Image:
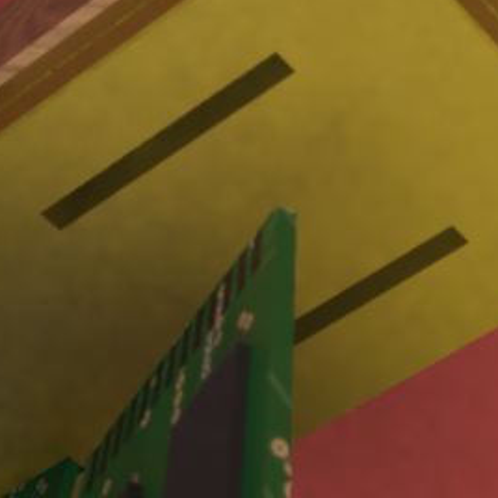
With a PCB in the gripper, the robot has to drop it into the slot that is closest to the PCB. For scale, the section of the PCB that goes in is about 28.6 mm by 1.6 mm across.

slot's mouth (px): (163, 144)
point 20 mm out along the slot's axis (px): (109, 326)
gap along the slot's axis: 22.0 mm
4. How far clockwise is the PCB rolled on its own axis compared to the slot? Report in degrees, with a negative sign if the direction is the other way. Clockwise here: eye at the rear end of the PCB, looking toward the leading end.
-18
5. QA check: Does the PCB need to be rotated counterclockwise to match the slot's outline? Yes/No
No
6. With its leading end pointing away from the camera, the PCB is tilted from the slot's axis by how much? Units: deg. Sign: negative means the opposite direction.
1
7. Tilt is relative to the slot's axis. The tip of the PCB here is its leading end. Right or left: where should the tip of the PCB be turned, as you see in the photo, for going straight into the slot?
right
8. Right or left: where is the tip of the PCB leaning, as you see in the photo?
left
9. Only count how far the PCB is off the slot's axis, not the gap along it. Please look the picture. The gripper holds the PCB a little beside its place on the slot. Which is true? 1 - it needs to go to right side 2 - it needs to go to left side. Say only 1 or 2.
2
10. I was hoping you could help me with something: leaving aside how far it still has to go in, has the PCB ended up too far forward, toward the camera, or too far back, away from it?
forward
